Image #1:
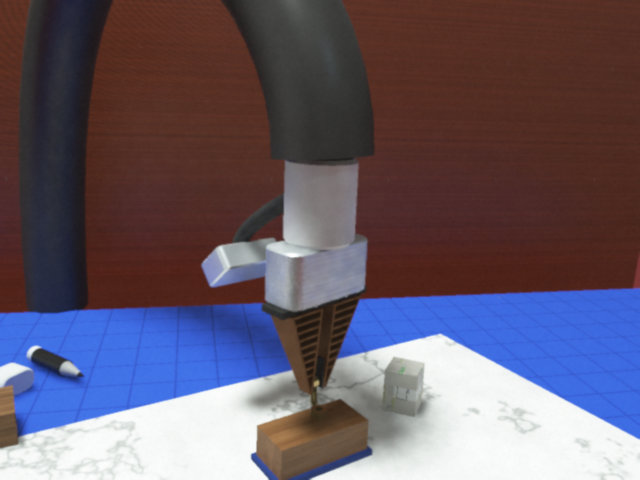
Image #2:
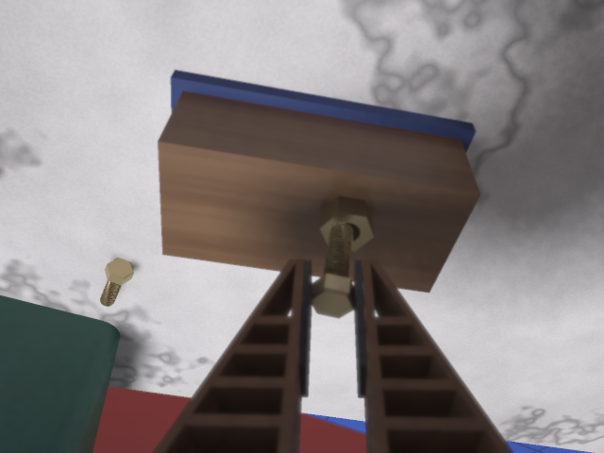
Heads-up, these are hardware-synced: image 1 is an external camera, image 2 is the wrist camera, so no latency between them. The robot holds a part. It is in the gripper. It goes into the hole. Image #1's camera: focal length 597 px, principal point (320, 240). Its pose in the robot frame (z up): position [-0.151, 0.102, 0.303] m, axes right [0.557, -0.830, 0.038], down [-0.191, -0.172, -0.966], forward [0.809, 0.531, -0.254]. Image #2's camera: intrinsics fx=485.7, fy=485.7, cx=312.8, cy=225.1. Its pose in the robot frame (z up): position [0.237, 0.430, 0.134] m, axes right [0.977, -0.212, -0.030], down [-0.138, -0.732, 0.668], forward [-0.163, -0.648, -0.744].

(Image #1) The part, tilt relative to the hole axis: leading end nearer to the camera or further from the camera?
further
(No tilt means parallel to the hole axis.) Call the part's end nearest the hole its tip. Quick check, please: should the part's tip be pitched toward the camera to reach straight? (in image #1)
Yes
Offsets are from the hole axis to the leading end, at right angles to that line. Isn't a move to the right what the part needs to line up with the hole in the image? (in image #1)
Yes
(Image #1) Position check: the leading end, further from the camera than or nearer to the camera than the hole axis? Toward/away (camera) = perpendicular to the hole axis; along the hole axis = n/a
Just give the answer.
further
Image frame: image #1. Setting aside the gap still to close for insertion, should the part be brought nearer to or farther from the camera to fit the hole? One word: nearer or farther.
nearer
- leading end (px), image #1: (314, 403)
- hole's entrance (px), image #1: (318, 408)
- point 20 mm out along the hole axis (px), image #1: (319, 387)
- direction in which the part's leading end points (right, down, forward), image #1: [0.03, 0.94, 0.33]
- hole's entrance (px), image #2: (347, 232)
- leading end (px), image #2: (341, 230)
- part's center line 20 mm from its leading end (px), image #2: (333, 291)
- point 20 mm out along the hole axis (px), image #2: (348, 290)
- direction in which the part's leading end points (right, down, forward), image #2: [0.13, -0.67, 0.73]
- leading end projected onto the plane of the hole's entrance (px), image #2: (341, 221)
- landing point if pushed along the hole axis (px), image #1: (313, 407)
